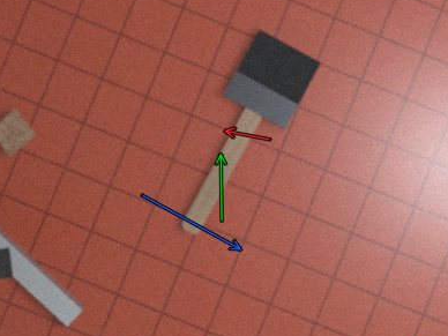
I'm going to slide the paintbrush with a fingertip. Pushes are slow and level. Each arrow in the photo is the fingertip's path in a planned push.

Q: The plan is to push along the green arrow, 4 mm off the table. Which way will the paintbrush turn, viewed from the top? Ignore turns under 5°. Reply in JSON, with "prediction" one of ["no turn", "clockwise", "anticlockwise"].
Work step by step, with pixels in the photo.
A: The push goes from (221, 220) to (220, 154).
In the photo, it goes mostly up.
The center of mass is at (254, 112).
The push's line passes left of the center of mass.
Pushing up, left of the center of mass, turns it clockwise.
Answer: {"prediction": "clockwise"}
